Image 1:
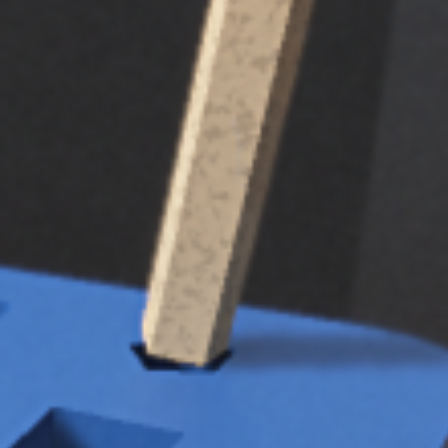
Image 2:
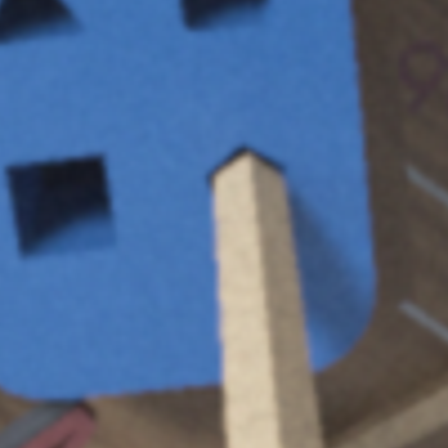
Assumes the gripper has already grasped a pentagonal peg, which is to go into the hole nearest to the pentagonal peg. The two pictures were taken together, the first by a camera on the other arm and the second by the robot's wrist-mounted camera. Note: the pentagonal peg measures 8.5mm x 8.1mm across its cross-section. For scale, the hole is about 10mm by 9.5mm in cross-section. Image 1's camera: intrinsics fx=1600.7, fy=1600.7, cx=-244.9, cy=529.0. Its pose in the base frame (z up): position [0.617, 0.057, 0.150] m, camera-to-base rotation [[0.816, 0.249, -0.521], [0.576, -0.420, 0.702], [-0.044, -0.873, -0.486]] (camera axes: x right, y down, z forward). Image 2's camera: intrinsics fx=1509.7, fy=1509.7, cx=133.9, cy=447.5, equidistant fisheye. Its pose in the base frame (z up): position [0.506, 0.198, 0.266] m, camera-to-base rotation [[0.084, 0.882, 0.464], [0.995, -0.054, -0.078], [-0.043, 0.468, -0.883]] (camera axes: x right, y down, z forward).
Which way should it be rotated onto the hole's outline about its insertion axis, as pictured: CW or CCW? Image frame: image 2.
CCW

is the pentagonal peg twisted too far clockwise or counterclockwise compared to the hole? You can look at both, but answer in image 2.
clockwise

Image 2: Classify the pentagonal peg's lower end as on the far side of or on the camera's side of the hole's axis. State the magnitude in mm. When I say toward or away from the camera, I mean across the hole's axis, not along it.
0.1 mm to the camera's side

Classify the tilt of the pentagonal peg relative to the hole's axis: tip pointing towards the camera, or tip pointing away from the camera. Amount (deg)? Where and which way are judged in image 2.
7° towards

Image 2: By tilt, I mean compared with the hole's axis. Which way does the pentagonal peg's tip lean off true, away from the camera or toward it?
Toward

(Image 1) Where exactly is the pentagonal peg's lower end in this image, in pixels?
[181, 347]

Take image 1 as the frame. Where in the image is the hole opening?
[181, 353]

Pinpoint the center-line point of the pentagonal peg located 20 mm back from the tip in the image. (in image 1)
[226, 152]

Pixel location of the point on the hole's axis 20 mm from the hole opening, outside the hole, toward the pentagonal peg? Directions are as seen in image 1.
[199, 154]

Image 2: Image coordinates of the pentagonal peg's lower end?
[248, 186]

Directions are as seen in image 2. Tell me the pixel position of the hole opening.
[248, 185]

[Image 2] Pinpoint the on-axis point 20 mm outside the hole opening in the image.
[252, 240]

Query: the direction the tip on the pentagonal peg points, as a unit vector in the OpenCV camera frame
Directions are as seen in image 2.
[0.02, -0.57, 0.82]

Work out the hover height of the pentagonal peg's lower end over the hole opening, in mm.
0.6

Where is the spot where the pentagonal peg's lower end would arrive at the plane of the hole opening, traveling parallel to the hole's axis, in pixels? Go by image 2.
[248, 184]

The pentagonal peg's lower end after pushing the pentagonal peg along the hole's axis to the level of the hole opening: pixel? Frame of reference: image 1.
[180, 353]
